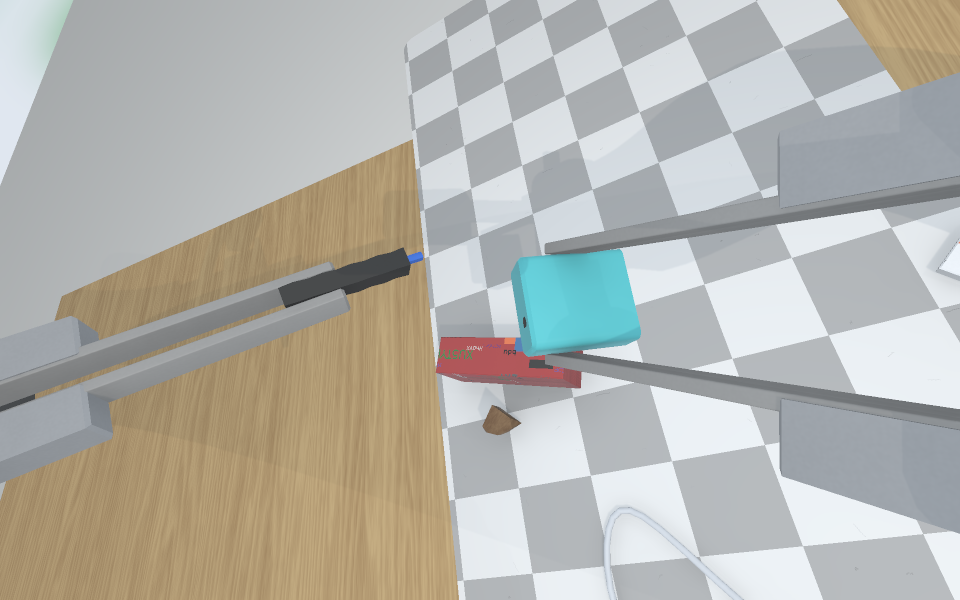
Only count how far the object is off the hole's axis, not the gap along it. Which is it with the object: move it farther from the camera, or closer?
Move it closer to the camera, 29.2 mm.

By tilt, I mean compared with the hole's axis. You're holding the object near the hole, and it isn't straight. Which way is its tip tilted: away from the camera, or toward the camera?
away

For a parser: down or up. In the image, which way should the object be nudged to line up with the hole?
down

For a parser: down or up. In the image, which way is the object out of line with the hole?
up

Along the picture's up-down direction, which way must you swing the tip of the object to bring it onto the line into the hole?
Downward
